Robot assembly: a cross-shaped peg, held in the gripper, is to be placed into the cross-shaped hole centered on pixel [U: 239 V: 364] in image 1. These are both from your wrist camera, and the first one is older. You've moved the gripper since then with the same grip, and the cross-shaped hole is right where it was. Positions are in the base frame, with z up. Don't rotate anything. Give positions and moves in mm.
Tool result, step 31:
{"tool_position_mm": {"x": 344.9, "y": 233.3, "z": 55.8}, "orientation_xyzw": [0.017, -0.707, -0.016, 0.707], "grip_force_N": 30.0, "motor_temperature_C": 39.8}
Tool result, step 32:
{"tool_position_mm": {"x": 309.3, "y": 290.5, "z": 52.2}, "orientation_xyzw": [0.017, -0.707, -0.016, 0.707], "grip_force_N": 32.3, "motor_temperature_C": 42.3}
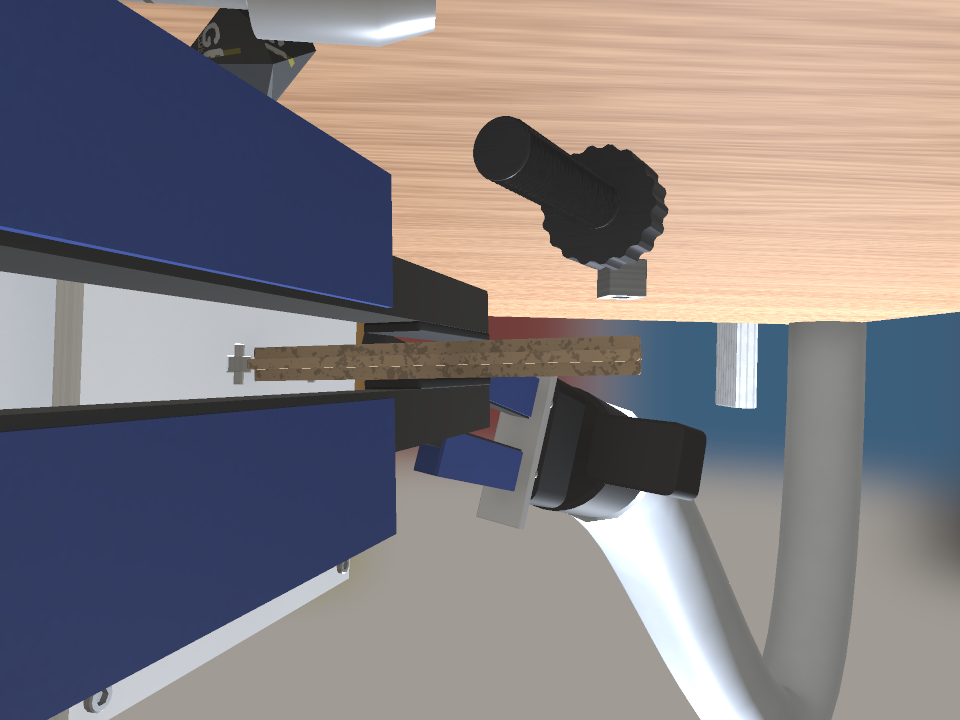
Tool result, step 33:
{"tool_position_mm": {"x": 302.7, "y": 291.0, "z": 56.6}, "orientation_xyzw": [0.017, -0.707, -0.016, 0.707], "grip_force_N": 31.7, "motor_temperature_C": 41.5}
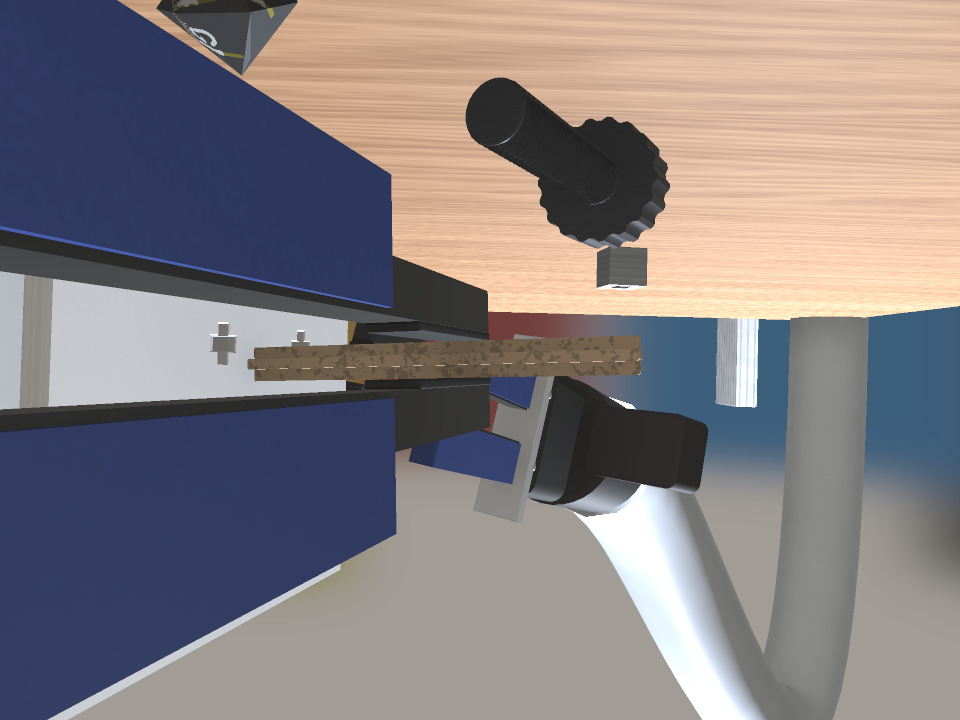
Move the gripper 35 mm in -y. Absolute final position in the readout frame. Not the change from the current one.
{"x": 302.7, "y": 256.0, "z": 56.6}
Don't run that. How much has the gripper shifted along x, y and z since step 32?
{"x": -6.6, "y": 0.5, "z": 4.4}
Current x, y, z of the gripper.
{"x": 302.7, "y": 291.0, "z": 56.6}
